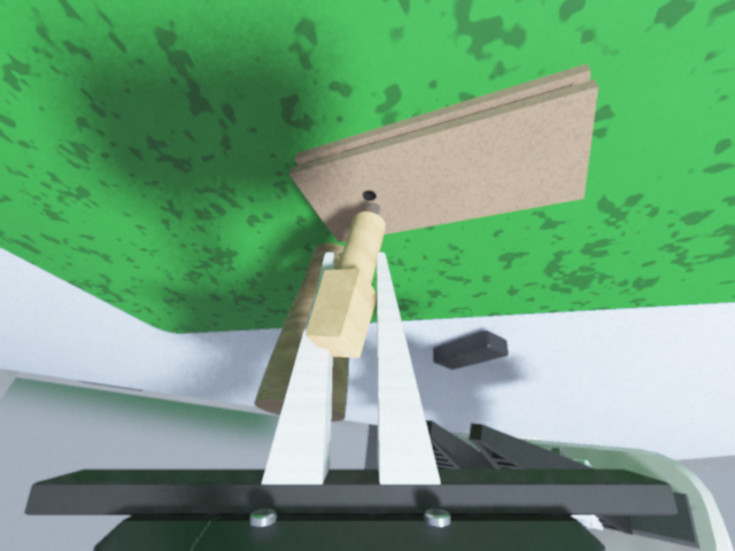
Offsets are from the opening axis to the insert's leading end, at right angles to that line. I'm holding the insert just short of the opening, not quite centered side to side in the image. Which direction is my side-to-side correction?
Leftward.

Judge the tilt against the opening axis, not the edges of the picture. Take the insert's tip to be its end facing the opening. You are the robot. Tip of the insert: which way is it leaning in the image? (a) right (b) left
a
